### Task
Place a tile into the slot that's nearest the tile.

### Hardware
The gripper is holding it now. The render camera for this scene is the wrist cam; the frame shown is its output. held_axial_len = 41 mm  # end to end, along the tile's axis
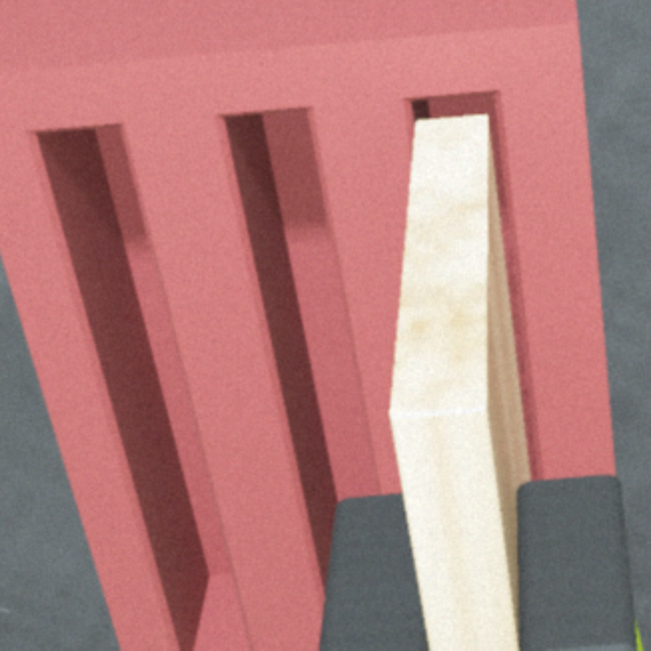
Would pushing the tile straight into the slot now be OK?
Yes. It's lined up and straight, so push it straight in.

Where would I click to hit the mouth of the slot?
(491, 405)

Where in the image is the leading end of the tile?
(491, 419)

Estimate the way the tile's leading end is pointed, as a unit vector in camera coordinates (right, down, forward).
[-0.06, -0.50, 0.87]

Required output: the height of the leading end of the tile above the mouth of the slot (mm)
2.4 mm

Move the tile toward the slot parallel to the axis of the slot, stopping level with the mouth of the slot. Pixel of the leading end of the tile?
(491, 403)

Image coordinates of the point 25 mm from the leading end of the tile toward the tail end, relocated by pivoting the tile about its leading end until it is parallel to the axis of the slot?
(490, 605)
